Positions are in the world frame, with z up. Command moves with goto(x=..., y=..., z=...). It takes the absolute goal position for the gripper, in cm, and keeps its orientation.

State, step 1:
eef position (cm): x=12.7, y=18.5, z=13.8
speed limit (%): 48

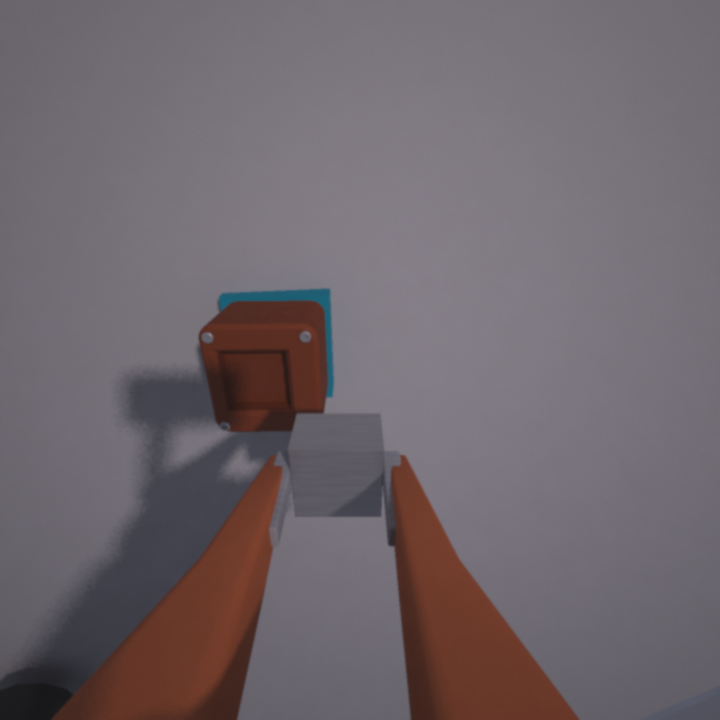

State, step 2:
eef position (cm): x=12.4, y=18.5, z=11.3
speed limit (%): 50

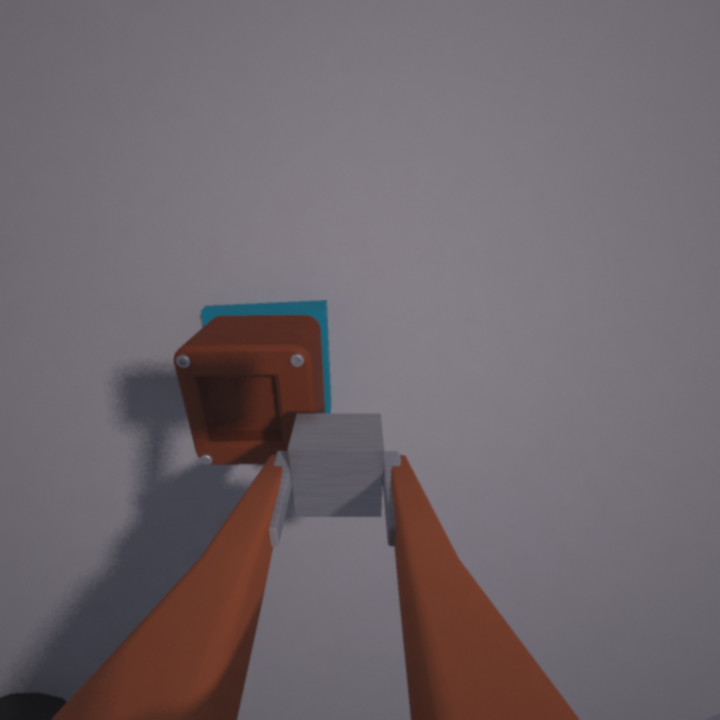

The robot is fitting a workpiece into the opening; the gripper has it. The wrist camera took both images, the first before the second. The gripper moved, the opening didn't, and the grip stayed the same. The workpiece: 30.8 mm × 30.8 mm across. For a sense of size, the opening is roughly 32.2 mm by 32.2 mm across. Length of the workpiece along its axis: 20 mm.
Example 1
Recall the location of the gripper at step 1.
x=12.7, y=18.5, z=13.8
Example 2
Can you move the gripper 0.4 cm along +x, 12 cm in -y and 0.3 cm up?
goto(x=12.8, y=6.5, z=11.6)
